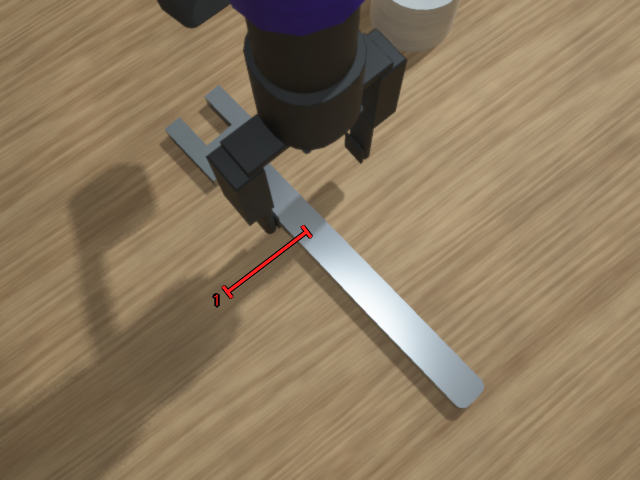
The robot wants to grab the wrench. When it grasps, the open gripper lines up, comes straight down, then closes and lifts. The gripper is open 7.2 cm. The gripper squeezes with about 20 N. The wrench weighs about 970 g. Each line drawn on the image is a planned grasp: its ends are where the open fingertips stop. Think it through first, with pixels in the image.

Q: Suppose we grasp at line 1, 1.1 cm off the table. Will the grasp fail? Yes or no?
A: Open fingertips: (227, 292) and (306, 231)
Way in: a finger hits the wrench at (314, 239).
Answer: Yes
